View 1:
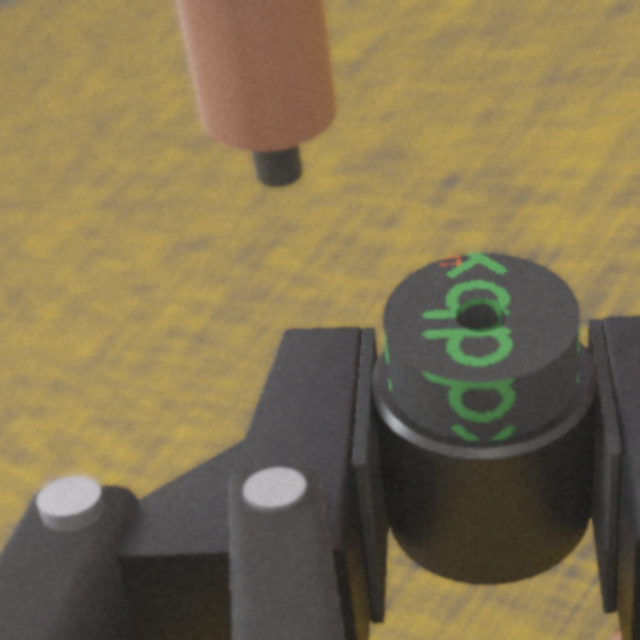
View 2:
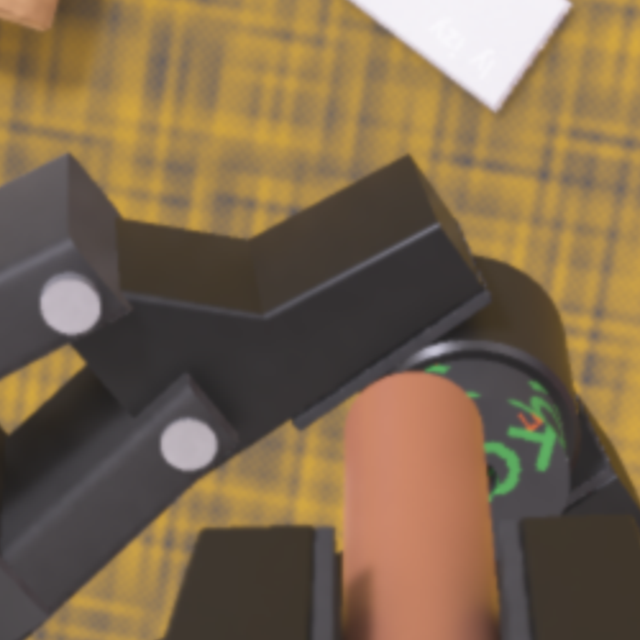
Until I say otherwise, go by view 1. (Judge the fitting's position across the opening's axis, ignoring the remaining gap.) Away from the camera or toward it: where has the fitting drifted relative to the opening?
Away from it

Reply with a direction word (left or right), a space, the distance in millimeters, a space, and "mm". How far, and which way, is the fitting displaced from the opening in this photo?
left 14.7 mm

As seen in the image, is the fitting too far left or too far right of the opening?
Too far left
